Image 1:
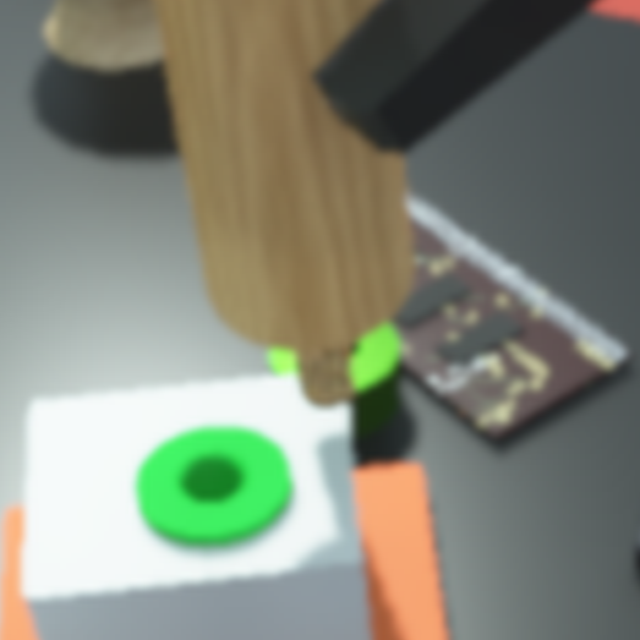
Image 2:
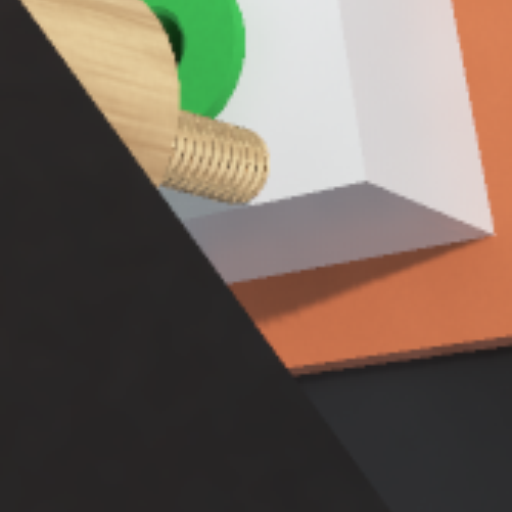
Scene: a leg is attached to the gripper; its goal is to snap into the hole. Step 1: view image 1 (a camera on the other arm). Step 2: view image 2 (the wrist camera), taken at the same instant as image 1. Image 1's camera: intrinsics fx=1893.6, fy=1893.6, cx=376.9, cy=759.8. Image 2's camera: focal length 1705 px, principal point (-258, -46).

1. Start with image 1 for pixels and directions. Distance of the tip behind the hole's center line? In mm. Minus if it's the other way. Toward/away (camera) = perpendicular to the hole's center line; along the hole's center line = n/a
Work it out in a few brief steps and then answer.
Image 1: tip at (326, 389), hole at (212, 478)
Image 2: tip at (240, 166), hole at (145, 49)
Let g be the gap along the axis, d the offset away from image 1's camera, and s the offset to the right in image 1
s ≈ 17.2 mm
In image 1 it looks 9.2 mm out along the axis: 0.73 g + 0.68 d - 0.03 s = 9.2
In image 2 it looks -13.3 mm out along the axis: 0.59 g - 0.63 d - 0.5 s = -13.3
Solving: g = 3.4 mm, d = 10.6 mm
So: +10.6

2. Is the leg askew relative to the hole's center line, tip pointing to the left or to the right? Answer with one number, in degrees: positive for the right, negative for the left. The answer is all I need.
+2

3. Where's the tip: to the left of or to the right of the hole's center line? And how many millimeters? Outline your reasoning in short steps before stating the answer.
Tip at (326, 389), hole at (212, 478)
Gap along the axis ≈ 3.5 mm
Pushed straight in, it lands at (329, 408)
Its miss has a component of 125.5 px to the right
Scale that way ≈ 7.31 px/mm
Offset = 125.5 / 7.31 = 17.2 mm
So: Right, 17.2 mm

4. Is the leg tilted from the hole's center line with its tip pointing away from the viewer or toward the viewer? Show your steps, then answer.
If it were straight, the leg would be seen about 49° from end-on
It's seen about 39° from end-on
Its tail end leans 49 - 39 = 10° toward the viewer, so its tip points away from the viewer
So: Away
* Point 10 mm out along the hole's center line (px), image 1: (202, 422)
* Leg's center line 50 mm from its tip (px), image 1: (286, 112)
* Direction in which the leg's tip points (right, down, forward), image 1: [0.07, 0.46, 0.89]
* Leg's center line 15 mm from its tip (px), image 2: (135, 138)
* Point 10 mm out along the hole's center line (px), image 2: (93, 25)
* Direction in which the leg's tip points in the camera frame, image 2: [0.82, 0.25, 0.52]
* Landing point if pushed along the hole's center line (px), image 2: (258, 173)

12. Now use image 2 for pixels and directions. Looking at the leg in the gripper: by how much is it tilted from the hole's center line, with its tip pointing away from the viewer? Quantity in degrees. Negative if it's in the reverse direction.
-9
